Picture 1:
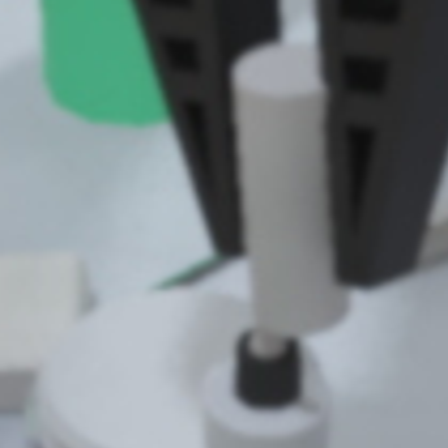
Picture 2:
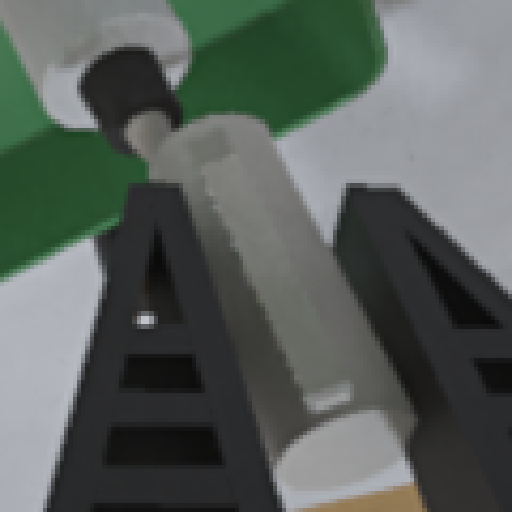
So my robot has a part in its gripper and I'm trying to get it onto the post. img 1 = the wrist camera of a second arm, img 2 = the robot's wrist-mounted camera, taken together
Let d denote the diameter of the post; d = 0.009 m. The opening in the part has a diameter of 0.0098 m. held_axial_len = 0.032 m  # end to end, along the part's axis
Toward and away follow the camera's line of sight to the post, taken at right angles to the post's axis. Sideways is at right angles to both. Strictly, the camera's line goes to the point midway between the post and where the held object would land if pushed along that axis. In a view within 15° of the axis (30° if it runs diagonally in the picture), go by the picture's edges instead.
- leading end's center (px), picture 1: (301, 308)
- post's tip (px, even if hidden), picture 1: (269, 314)
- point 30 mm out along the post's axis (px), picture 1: (274, 98)
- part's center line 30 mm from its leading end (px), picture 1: (291, 83)
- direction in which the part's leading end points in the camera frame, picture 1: [0.15, 0.77, 0.62]
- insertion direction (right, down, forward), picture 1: [0.09, 0.75, 0.66]
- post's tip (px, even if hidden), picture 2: (166, 162)
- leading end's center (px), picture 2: (208, 155)
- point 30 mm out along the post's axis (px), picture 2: (313, 428)
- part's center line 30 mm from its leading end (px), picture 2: (339, 431)
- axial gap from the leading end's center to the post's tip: 1.7 mm
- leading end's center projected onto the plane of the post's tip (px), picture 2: (201, 142)
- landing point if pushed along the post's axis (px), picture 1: (300, 319)
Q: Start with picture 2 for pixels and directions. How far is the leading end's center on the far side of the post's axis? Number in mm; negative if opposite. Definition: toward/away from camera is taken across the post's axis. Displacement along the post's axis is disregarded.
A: -0.2
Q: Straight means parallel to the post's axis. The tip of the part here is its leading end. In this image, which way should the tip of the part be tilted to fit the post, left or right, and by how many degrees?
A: Left, 4 degrees
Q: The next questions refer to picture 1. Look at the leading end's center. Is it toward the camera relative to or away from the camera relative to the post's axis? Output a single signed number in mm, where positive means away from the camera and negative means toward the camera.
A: -0.7
